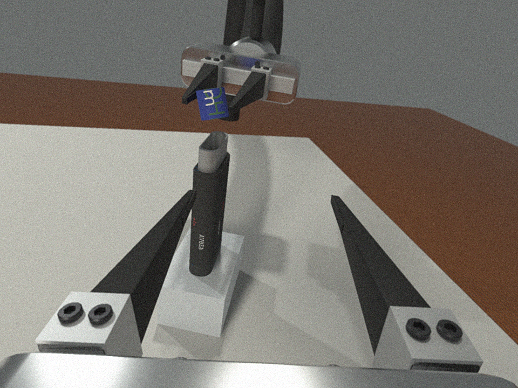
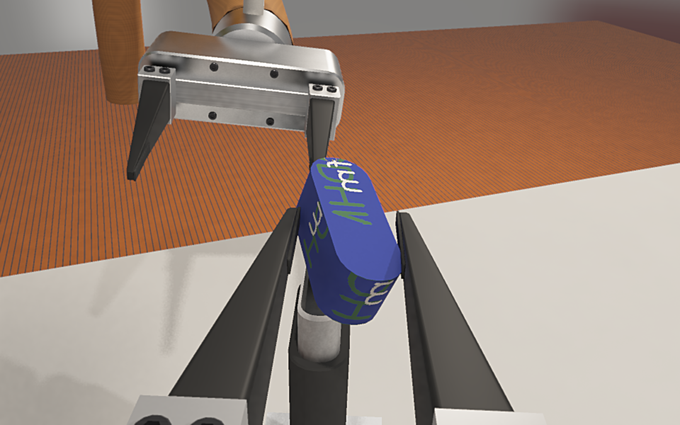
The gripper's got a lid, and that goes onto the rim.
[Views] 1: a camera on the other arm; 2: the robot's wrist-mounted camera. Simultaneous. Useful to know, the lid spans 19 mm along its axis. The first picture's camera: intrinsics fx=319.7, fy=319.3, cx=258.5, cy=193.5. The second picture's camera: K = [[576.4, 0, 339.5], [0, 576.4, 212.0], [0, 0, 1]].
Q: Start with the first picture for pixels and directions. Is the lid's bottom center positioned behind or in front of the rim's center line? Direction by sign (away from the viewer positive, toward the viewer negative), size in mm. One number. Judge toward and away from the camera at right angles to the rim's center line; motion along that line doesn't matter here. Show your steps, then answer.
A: The first picture: bottom at [214, 117], rim at [214, 140]
The second picture: bottom at [333, 258], rim at [322, 278]
Let g be the gap along the axis, d the offset away from the first picture's camera, and s the offset to the right in the first picture
s ≈ -1.4 mm
In the first picture it looks 16.6 mm out along the axis: 0.93 g + 0.36 d = 16.6
In the second picture it looks 5.9 mm out along the axis: 0.81 g - 0.58 d - 0.11 s = 5.9
Solving: g = 14.1 mm, d = 9.7 mm
So: 9.7

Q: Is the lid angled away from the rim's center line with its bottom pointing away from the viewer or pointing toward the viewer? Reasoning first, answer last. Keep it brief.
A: If it were straight, the lid would be seen about 73° from end-on
It's seen about 88° from end-on
Its rear end leans 88 - 73 = 15° away from the viewer, so its bottom points toward the viewer
So: toward

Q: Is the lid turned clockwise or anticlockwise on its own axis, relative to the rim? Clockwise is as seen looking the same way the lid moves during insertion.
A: anticlockwise

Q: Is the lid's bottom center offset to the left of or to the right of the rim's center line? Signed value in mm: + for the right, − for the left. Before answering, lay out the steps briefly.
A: Bottom at [214, 117], rim at [214, 140]
Gap along the axis ≈ 14.1 mm
Pushed straight on, it lands at [213, 135]
Its miss has a component of 1.9 px to the left
Scale that way ≈ 1.37 px/mm
Offset = 1.9 / 1.37 = 1.4 mm
So: -1.4

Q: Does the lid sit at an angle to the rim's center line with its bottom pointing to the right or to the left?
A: right

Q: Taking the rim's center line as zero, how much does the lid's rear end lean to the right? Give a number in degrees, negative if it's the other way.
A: -14

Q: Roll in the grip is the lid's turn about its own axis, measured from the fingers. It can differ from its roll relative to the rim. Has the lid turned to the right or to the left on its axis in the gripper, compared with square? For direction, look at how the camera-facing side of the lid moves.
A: right
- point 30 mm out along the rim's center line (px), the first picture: [217, 99]
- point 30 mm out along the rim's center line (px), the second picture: [323, 196]
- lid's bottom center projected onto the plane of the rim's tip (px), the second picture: [332, 296]
